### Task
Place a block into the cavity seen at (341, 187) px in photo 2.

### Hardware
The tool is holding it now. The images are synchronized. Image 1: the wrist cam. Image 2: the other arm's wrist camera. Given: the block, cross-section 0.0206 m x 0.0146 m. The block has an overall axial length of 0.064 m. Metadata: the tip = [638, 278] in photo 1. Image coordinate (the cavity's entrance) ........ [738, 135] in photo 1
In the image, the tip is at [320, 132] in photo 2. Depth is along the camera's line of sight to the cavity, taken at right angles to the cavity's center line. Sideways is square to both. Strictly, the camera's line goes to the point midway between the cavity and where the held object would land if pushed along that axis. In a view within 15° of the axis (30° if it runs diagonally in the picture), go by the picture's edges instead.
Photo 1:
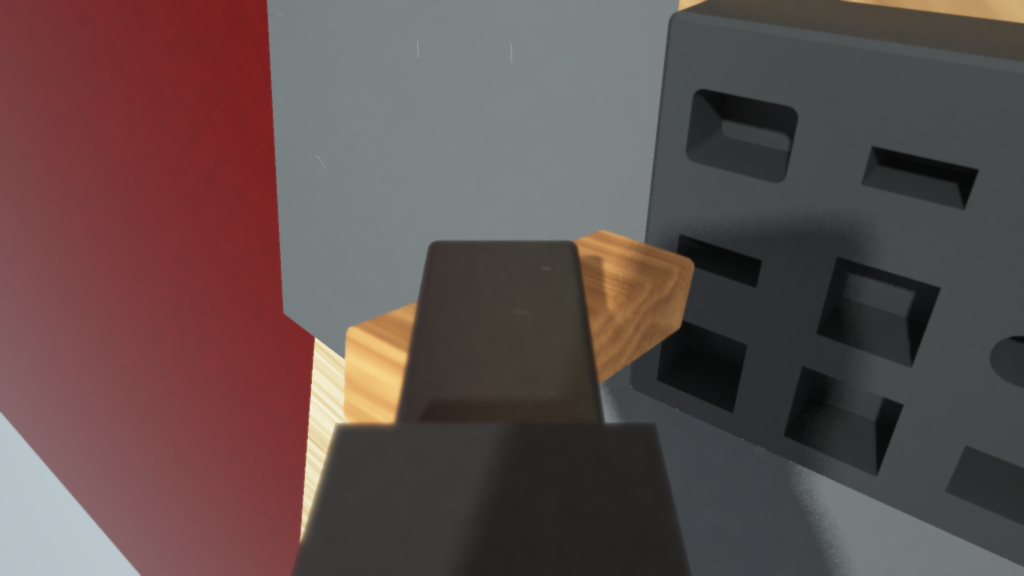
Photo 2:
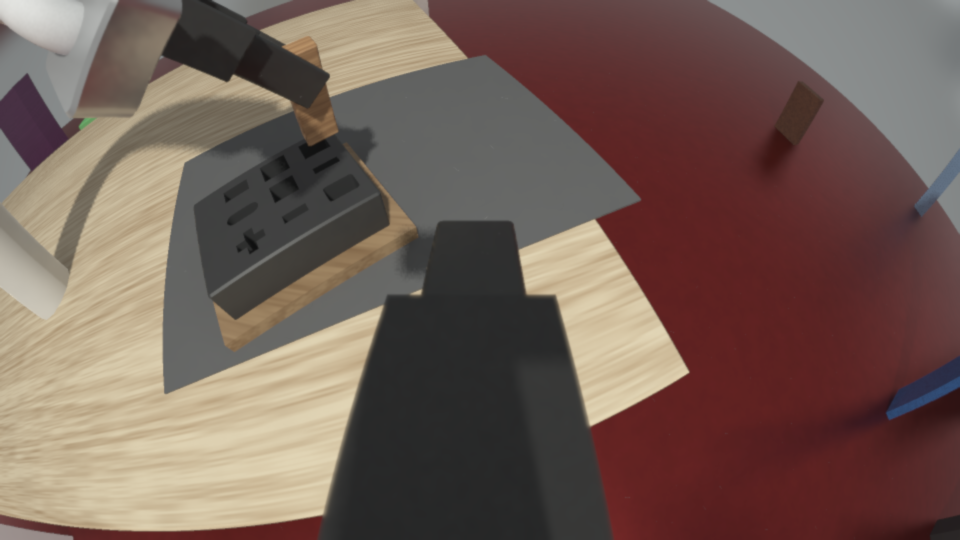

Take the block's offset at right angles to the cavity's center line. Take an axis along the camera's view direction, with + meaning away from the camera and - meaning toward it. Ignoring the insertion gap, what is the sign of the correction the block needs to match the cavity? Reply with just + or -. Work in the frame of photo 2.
-

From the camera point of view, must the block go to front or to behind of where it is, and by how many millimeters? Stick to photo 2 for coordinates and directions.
To front, 19.6 mm

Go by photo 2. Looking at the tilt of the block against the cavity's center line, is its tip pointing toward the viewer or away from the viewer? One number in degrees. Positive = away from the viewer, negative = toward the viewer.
+11

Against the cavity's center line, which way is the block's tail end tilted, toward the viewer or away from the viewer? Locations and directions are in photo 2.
Toward

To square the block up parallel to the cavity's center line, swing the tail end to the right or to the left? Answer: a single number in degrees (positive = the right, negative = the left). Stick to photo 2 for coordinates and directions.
-1

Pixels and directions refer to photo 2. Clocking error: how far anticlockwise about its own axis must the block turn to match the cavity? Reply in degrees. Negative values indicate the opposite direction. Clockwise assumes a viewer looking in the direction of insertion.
0

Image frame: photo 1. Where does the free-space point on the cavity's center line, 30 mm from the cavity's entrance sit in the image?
[669, 184]

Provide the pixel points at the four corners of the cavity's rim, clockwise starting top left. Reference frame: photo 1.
[694, 86], [800, 108], [784, 185], [684, 159]

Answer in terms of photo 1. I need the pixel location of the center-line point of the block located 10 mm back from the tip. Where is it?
[612, 292]

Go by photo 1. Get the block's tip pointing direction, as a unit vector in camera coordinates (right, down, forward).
[0.60, -0.25, 0.76]

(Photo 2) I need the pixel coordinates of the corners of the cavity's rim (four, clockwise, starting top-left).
[321, 188], [351, 173], [360, 185], [330, 202]

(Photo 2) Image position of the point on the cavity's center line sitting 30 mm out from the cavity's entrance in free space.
[327, 151]

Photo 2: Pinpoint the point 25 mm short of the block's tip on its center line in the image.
[310, 103]

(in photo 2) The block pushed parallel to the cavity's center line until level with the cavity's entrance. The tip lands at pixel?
[334, 170]

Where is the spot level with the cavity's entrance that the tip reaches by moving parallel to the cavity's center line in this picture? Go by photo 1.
[711, 217]

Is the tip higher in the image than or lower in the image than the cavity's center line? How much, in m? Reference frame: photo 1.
0.0101 m lower
